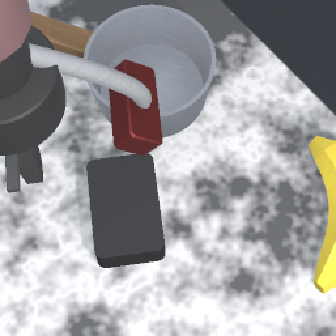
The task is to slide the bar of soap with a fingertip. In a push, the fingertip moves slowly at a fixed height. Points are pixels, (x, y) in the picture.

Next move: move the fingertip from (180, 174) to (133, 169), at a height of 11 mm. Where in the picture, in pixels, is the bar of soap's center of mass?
(125, 209)

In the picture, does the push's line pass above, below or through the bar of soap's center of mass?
Above it

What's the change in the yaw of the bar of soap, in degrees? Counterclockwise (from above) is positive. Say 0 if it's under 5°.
23
